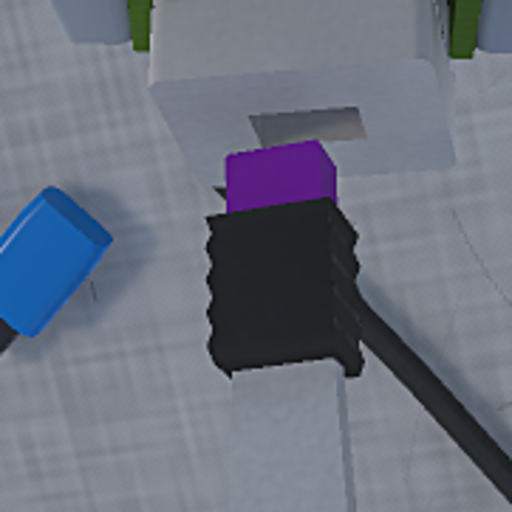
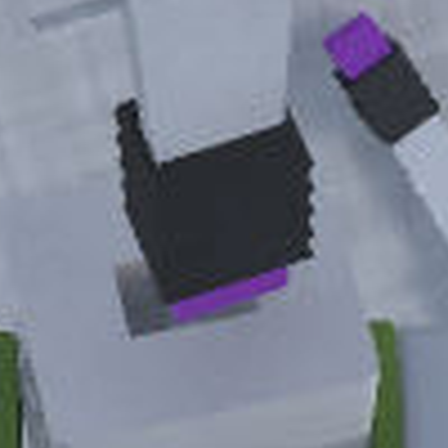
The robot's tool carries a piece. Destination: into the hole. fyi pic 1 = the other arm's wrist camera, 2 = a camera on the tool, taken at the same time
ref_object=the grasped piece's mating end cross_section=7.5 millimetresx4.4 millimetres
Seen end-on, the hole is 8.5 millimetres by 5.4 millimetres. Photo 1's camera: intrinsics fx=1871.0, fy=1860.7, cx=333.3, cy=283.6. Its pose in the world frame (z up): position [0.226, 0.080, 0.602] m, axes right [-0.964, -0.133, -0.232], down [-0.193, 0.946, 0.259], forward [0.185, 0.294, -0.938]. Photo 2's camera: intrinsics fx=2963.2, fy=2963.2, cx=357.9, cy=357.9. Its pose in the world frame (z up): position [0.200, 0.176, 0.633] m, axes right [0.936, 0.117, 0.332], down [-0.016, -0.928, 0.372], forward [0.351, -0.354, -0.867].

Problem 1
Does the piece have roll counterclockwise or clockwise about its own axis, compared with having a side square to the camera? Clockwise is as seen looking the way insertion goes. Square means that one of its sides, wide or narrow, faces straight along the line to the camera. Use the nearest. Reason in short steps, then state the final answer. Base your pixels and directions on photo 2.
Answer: Across its tip, its midline runs from x=165, y=297 to x=276, y=259
Square to the camera, that would run from x=161, y=281 to x=280, y=275
So it's rolled about 18° counterclockwise
Final answer: counterclockwise
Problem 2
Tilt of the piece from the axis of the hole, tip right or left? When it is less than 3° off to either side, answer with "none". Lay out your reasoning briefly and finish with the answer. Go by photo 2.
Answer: Tip at x=220, y=278
20 mm back along its center line: x=211, y=100
If it were straight, that would be at x=224, y=104
The difference has a component of 13.2 px left
At about 17.55 px/mm, that's 13.2 / 17.55 = 0.8 mm
Its back end leans asin(0.8 / 20) = 2° that way, so its tip points right
Final answer: none
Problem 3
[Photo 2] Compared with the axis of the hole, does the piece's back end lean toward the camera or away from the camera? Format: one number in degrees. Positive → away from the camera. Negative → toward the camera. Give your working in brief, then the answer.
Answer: If it were straight, the piece would be seen about 30° from end-on
It's seen about 30° from end-on
Its back end leans 30 - 30 = 0°
Final answer: 0
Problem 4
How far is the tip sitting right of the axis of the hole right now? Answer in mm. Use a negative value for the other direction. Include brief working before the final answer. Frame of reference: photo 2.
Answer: Tip at x=220, y=278, hole at x=186, y=288
Gap along the axis ≈ 3.3 mm
Pushed straight in, it lands at x=220, y=304
Its miss has a component of 34.4 px right
Scale that way ≈ 15.64 px/mm
Offset = 34.4 / 15.64 = 2.2 mm
Final answer: 2.2
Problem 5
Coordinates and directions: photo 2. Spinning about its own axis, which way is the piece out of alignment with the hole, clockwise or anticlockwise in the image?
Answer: It's out anticlockwise.
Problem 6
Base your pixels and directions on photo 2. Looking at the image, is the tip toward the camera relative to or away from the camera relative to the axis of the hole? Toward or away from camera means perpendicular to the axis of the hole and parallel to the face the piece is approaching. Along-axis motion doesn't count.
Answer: toward
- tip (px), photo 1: x=280, y=157
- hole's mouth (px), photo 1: x=308, y=127
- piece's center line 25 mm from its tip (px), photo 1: x=290, y=471
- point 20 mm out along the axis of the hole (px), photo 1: x=308, y=367
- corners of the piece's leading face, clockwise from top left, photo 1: x=225, y=154, x=319, y=138, x=335, y=161, x=243, y=177
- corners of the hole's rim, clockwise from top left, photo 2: x=111, y=265, x=240, y=239, x=260, y=310, x=130, y=337
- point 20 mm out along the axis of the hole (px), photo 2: x=186, y=118
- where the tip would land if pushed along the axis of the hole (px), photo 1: x=281, y=119
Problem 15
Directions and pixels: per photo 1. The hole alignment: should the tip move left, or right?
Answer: right
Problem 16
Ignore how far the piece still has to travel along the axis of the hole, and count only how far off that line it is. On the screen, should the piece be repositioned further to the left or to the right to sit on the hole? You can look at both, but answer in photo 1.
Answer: It should be repositioned further to the right.
